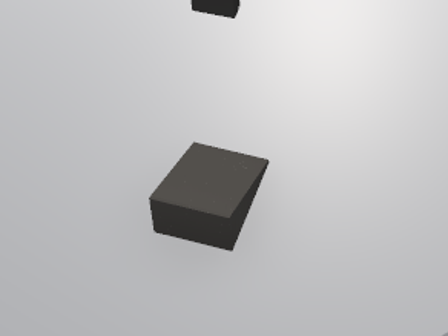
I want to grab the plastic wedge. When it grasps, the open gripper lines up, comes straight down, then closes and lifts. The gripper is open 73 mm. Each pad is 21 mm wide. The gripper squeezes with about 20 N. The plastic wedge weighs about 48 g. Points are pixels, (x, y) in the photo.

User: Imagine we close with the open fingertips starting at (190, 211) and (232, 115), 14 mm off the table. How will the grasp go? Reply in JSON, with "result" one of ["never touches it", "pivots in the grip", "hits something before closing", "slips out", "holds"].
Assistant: {"result": "hits something before closing"}
